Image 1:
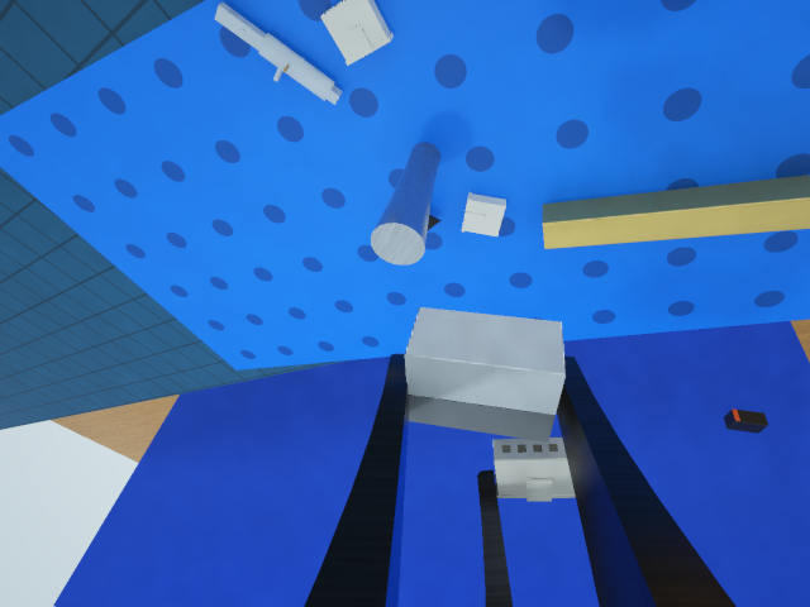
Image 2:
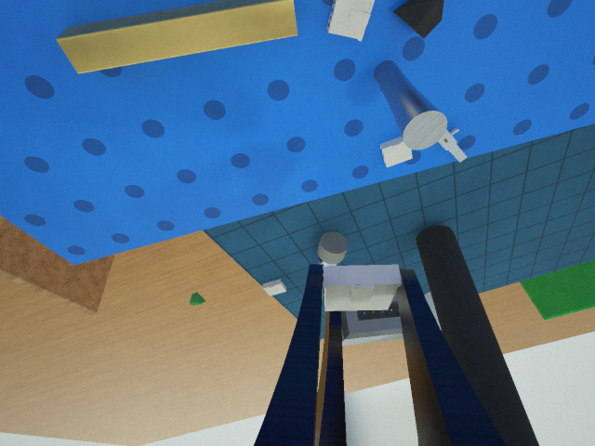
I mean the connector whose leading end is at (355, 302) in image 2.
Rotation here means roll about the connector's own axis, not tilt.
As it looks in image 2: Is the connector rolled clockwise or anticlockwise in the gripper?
anticlockwise
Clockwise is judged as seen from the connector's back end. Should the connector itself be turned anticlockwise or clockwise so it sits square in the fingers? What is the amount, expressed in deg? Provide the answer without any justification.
clockwise, 5°
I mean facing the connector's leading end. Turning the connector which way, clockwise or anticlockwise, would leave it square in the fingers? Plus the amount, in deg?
anticlockwise, 5°
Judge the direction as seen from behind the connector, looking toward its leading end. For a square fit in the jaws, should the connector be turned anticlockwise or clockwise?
clockwise
